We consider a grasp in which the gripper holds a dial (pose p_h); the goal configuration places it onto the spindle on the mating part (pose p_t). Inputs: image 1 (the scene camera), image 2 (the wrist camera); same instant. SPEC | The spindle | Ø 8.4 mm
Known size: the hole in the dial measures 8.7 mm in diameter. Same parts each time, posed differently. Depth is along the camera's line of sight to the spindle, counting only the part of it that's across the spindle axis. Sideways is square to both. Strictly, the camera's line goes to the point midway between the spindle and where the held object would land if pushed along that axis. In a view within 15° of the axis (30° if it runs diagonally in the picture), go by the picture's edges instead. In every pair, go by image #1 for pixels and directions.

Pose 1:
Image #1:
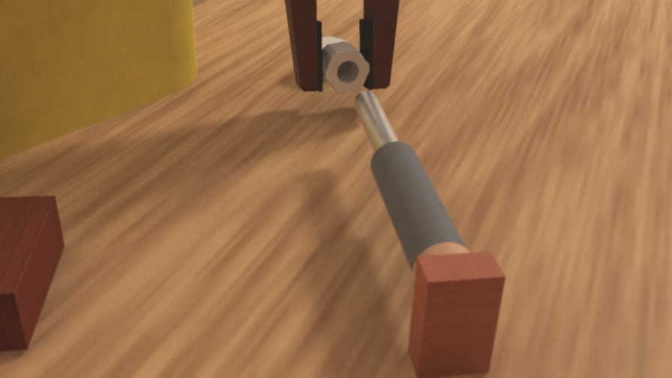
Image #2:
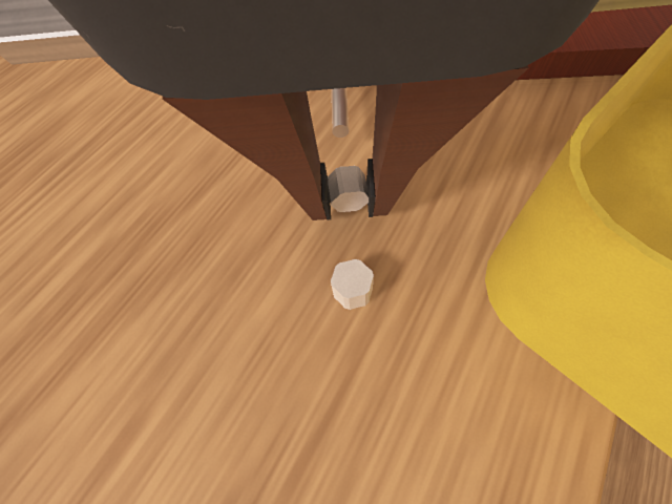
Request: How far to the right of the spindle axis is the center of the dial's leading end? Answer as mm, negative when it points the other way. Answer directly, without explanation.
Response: -1
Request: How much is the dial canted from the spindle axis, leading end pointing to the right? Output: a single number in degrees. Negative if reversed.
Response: +8.2
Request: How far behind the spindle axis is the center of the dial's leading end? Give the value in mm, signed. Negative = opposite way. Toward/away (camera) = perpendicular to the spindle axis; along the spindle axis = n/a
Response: -1
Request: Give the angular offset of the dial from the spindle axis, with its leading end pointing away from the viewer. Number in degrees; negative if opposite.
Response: -1.8
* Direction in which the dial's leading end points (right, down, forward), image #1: [0.26, 0.41, -0.87]

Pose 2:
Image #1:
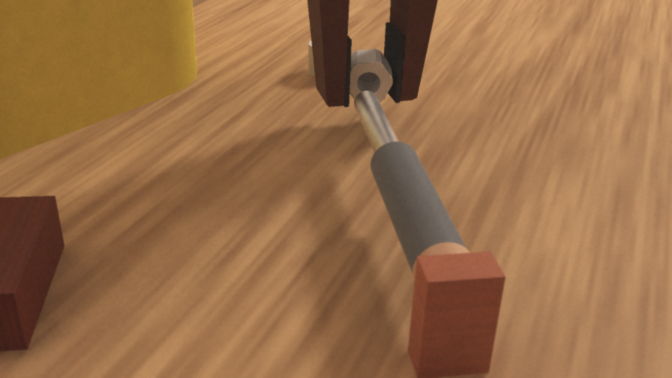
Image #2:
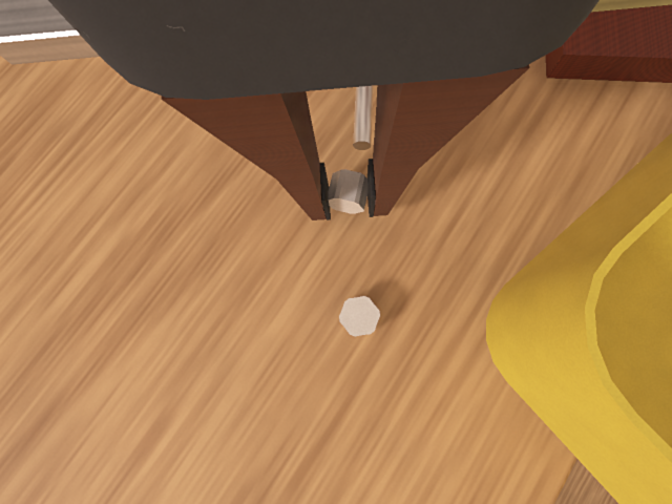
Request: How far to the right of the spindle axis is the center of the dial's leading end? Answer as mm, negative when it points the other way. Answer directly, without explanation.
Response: +4
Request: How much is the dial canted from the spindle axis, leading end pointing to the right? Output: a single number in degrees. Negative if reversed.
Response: -8.5
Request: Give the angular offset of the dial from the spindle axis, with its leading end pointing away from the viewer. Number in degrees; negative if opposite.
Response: -4.3
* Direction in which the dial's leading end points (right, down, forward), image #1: [-0.02, 0.50, -0.87]

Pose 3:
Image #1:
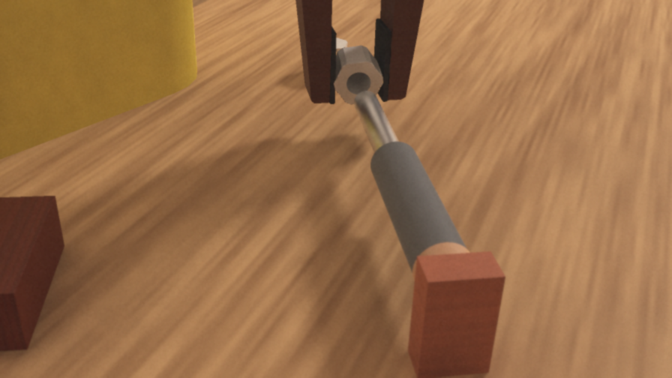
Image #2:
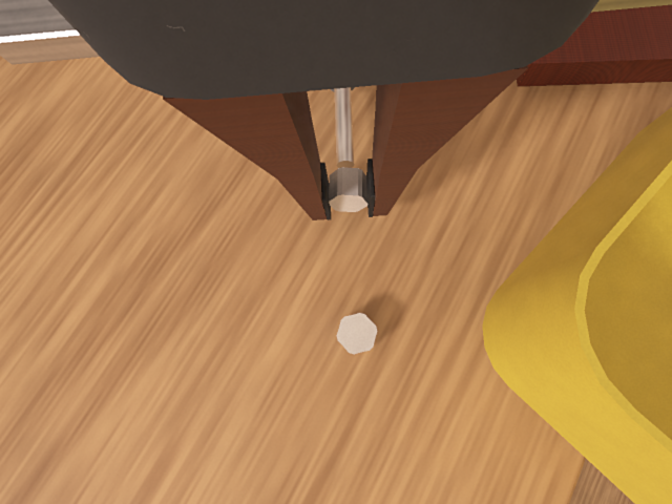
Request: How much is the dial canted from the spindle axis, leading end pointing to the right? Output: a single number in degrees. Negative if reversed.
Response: -4.2
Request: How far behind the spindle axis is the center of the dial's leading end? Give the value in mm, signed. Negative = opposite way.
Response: -4
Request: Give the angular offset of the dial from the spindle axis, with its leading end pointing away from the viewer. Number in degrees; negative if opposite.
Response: +2.7
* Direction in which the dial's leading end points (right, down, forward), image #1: [0.10, 0.56, -0.82]

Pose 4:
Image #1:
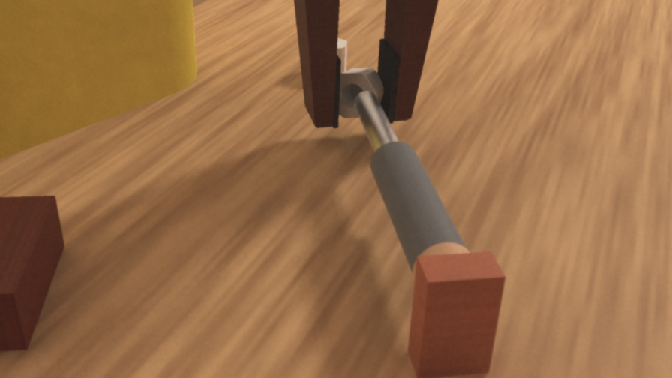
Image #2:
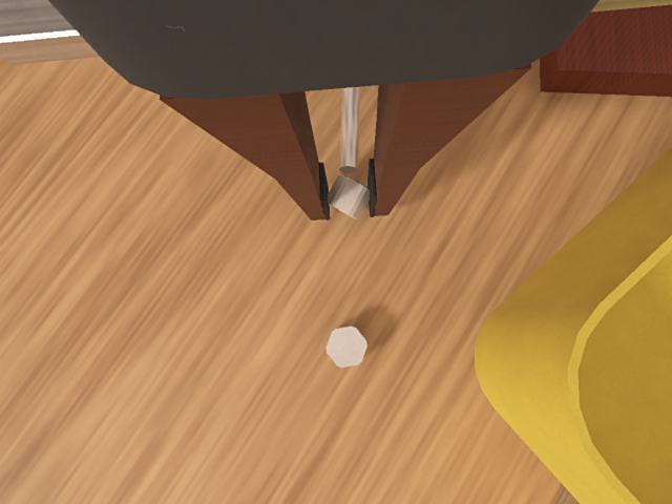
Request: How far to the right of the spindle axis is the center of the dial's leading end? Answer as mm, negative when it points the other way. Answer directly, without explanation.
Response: -3
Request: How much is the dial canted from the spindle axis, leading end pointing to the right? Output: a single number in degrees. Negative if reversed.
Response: -18.5
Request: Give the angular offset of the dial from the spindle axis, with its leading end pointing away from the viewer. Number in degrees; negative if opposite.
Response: -23.3
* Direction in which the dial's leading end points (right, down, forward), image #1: [-0.30, 0.27, -0.91]

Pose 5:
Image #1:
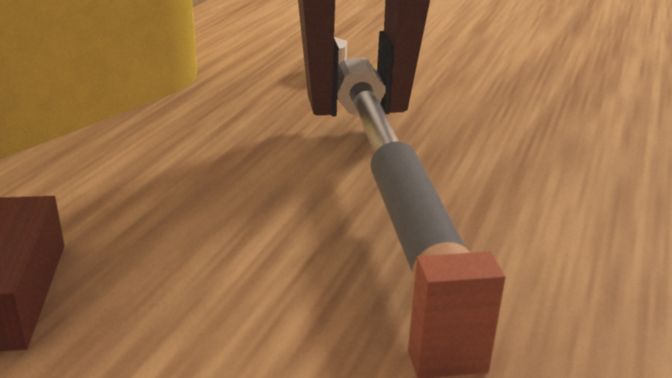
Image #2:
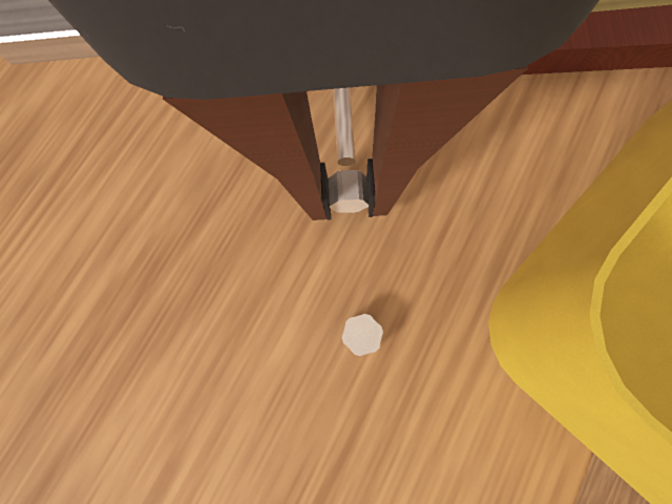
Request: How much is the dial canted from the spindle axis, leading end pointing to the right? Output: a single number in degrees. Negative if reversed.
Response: -0.1
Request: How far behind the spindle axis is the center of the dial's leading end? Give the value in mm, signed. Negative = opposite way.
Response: 0
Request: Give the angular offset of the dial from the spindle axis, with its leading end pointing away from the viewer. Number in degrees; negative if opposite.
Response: +0.1
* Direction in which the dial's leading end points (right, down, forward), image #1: [0.15, 0.50, -0.85]
